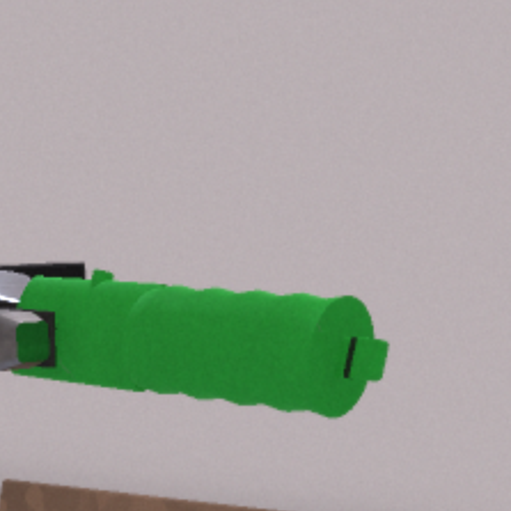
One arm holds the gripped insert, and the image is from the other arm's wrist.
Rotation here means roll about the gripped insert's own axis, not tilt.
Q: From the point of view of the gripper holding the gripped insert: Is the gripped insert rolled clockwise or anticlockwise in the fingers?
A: Anticlockwise
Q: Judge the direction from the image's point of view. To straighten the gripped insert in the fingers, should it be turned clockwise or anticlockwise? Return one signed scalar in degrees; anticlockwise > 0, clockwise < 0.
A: +18
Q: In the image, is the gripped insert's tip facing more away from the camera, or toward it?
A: Toward
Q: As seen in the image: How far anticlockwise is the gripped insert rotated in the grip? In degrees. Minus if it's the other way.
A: -18
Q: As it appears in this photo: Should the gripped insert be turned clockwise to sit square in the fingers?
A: No
